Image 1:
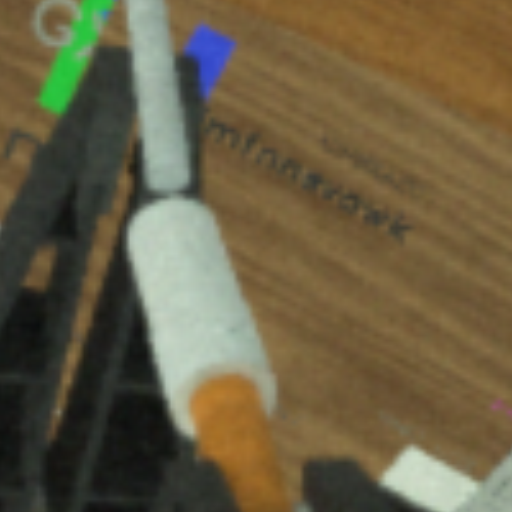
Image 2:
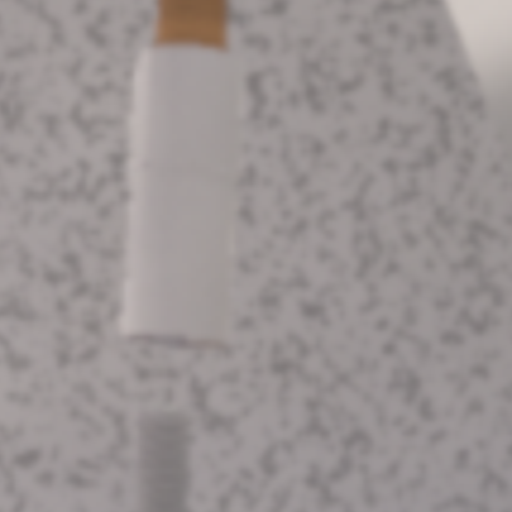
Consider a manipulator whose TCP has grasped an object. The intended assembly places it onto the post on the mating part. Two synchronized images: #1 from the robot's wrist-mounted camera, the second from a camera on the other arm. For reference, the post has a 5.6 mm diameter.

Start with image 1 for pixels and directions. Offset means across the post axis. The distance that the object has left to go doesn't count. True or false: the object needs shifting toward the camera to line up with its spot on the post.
True
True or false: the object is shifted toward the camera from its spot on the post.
False
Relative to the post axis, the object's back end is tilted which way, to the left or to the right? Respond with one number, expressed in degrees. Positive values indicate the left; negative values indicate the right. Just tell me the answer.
-6.7
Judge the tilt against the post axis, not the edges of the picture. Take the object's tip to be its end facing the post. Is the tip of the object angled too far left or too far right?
Too far left
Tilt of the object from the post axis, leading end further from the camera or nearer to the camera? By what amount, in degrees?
7.6° further
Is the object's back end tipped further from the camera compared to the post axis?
no
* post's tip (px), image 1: [168, 176]
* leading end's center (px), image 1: [171, 233]
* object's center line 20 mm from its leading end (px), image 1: [203, 336]
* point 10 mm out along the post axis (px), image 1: [175, 232]
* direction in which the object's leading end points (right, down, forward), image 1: [-0.10, -0.68, 0.73]
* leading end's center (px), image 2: [174, 344]
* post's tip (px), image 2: [164, 406]
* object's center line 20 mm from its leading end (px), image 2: [185, 160]
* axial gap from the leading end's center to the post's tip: 0.0072 m
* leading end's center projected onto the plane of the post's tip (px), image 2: [172, 410]
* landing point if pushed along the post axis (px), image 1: [166, 194]
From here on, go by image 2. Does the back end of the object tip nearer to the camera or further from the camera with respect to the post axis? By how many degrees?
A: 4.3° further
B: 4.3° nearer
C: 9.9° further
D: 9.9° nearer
C
